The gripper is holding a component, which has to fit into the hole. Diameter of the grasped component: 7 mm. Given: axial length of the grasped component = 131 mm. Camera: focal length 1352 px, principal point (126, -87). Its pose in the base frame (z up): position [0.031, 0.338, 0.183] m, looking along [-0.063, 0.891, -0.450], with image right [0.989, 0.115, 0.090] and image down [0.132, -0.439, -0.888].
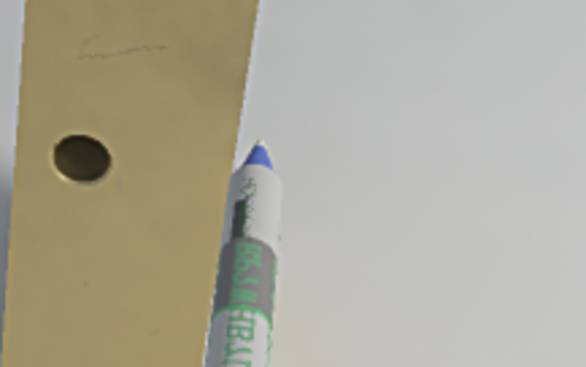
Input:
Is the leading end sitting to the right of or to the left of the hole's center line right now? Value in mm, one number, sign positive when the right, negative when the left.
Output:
24.6
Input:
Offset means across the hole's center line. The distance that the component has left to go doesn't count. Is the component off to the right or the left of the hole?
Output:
It's off to the right.
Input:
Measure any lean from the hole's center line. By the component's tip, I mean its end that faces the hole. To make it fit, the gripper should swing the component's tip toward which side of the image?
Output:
Left
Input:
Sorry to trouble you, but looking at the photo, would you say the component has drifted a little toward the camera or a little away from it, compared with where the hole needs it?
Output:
toward
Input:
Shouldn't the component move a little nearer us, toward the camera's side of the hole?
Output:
No
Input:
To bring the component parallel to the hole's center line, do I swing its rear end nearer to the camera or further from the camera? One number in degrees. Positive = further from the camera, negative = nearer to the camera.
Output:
0
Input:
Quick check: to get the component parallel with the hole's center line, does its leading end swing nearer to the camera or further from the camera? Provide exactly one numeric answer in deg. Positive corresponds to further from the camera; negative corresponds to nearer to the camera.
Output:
0
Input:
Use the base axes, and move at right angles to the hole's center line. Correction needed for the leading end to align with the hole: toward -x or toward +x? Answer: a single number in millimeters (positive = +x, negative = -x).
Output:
-24.8
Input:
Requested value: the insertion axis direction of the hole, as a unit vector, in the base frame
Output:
[0.00, 1.00, 0.00]
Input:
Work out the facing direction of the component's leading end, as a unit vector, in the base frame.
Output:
[0.03, 1.00, 0.00]
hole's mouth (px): (80, 160)
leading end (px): (260, 140)
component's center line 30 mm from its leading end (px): (244, 289)
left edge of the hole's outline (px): (52, 156)
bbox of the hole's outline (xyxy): [52, 136, 109, 184]
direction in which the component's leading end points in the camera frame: [0.15, -0.43, 0.89]
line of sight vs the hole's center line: 38 degrees
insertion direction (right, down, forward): [0.12, -0.44, 0.89]
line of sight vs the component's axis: 35 degrees
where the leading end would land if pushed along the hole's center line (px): (261, 122)
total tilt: 2 degrees
